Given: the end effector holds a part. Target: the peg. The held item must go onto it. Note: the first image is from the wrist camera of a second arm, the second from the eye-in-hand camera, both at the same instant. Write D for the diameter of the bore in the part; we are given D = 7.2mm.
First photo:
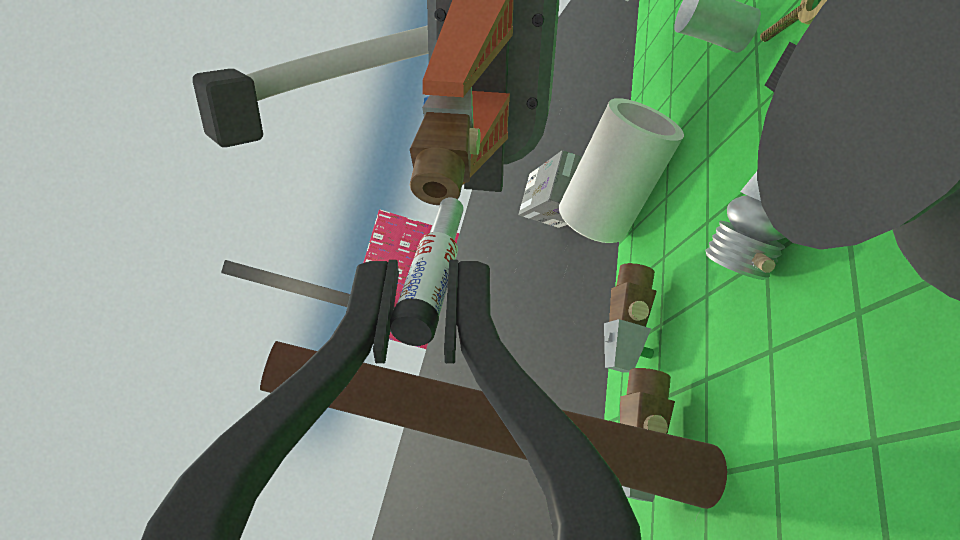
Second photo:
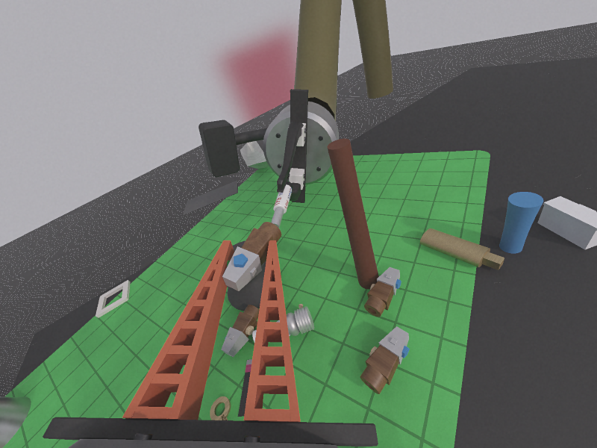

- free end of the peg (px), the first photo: (451, 207)
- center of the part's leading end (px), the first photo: (434, 189)
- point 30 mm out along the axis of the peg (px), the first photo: (469, 153)
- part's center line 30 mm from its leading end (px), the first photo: (451, 116)
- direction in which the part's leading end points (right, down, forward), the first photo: [-0.13, 0.84, -0.53]
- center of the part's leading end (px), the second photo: (271, 230)
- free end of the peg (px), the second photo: (274, 226)
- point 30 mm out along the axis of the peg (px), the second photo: (264, 261)
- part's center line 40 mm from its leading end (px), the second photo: (235, 277)
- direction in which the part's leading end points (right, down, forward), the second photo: [0.44, -0.66, 0.61]
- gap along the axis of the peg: 9.3 mm
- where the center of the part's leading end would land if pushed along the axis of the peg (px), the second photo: (274, 220)
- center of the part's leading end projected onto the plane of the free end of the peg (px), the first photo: (428, 207)
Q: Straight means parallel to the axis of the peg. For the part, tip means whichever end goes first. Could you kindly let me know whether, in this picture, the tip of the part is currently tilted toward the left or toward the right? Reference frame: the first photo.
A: The tip is tilted toward the right.
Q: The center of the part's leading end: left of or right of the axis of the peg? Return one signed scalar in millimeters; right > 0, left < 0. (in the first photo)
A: -6.1
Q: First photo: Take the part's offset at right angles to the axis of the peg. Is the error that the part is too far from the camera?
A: Yes
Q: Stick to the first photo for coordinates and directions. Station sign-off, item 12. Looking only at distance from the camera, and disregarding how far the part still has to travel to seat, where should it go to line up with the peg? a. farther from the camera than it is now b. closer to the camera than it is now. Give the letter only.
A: b
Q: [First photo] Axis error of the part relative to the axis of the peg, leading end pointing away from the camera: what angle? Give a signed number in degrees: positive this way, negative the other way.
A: 16
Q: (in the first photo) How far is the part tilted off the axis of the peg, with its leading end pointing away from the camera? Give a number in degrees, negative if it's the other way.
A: 16
